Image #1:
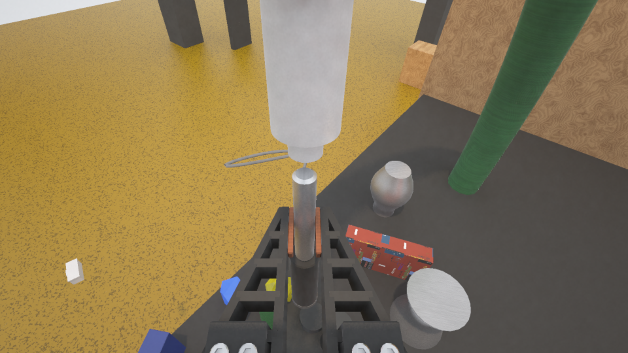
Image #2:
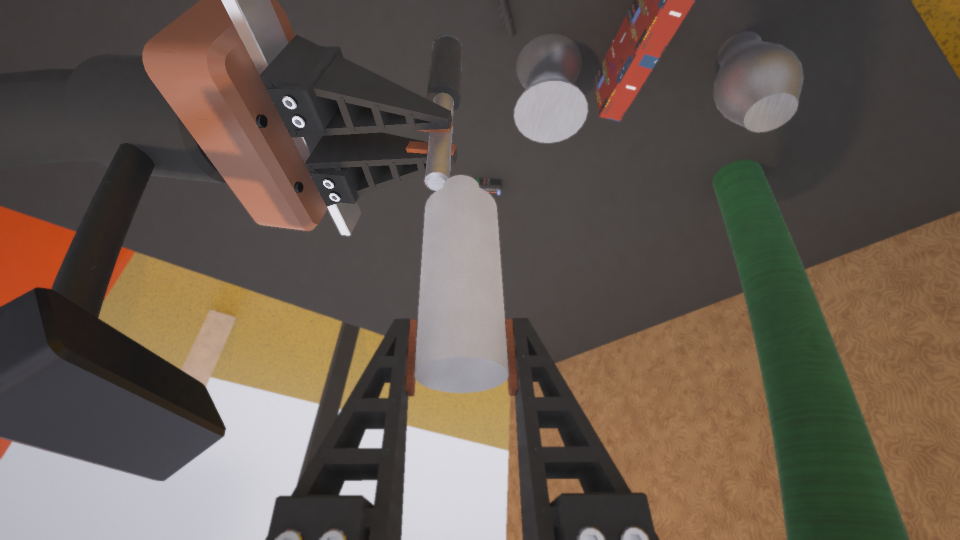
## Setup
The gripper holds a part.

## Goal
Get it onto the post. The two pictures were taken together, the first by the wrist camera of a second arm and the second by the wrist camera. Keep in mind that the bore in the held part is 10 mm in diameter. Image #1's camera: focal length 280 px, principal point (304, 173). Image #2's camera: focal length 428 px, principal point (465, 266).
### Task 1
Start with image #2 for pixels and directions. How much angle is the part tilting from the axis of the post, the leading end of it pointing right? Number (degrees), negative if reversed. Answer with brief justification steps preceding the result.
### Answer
Leading end at (460, 188)
50 mm back along its center line: (461, 308)
If it were straight, that would be at (457, 308)
The difference has a component of 4.0 px right
At about 3.41 px/mm, that's 4.0 / 3.41 = 1.2 mm
Its rear end leans asin(1.2 / 50) = 1° that way, so its leading end points left
Answer: -1
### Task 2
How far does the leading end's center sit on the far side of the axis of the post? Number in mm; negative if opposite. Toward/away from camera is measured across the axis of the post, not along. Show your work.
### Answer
Image #2: leading end at (460, 188), post at (436, 184)
Image #1: leading end at (305, 152), post at (304, 173)
Let g be the gap along the axis, d the offset away from image #2's camera, and s the offset to the right in image #2
s ≈ 8.8 mm
In image #2 it looks 0.8 mm out along the axis: 0.68 g + 0.73 d - 0.03 s = 0.8
In image #1 it looks 0.3 mm across the axis (right is positive): 0.99 d + 0.17 s = 0.3
Solving: g = 2.9 mm, d = -1.2 mm
Answer: -1.2
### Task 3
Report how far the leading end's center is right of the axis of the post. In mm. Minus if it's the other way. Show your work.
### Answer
Leading end at (460, 188), post at (436, 184)
Gap along the axis ≈ 2.8 mm
Pushed straight on, it lands at (461, 183)
Its miss has a component of 24.1 px right
Scale that way ≈ 2.73 px/mm
Offset = 24.1 / 2.73 = 8.8 mm
Answer: 8.8
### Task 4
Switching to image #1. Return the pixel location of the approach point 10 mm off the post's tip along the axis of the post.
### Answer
(304, 151)
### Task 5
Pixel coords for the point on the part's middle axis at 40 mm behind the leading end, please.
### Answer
(306, 40)
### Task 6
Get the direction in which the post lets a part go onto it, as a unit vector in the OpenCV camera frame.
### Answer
[0.00, 0.75, 0.66]
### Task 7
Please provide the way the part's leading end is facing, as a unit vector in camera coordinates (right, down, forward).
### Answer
[0.00, 0.76, 0.65]
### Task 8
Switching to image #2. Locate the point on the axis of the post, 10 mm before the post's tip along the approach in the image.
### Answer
(435, 203)
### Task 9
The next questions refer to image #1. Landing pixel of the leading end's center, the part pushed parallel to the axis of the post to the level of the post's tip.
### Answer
(305, 158)
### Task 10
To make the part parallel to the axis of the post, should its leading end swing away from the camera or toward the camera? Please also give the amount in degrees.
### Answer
away, 1°
